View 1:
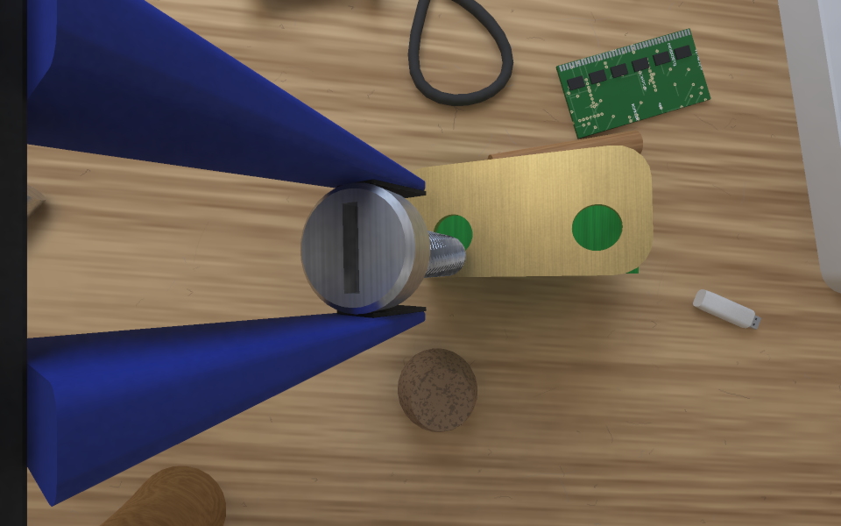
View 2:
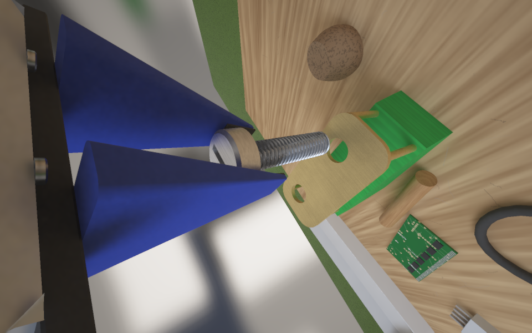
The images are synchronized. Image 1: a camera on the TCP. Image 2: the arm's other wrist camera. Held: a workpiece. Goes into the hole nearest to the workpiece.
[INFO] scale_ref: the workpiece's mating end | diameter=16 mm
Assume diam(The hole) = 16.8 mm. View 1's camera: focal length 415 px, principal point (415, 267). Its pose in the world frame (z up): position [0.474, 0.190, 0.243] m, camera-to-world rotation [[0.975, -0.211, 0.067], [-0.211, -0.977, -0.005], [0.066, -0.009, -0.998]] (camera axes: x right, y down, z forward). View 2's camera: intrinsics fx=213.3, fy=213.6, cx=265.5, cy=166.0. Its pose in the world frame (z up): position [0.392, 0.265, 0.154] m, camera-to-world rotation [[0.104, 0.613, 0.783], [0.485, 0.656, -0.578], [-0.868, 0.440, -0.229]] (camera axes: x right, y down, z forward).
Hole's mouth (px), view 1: (452, 235)
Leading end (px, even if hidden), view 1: (447, 255)
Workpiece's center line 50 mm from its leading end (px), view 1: (392, 251)
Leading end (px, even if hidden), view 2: (320, 143)
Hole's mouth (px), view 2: (336, 150)
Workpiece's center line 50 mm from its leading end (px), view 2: (260, 155)
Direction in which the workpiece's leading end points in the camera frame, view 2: [0.79, -0.19, 0.59]
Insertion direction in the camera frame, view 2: [0.79, -0.19, 0.59]
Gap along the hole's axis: 9 mm
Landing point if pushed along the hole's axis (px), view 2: (328, 141)
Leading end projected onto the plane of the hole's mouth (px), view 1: (453, 256)
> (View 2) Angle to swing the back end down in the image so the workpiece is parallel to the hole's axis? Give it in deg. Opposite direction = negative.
0
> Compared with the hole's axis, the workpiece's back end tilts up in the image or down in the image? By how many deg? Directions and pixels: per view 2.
0°
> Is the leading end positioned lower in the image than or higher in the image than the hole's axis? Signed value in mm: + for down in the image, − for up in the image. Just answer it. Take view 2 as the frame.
-7
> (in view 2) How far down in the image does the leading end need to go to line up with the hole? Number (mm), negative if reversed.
7
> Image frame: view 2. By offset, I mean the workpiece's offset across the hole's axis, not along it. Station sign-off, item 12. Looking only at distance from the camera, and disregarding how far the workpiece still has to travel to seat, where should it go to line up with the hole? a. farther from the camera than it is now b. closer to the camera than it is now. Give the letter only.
b
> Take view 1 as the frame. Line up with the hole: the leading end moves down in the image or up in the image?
Up
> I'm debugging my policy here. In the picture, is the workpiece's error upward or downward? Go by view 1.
Downward
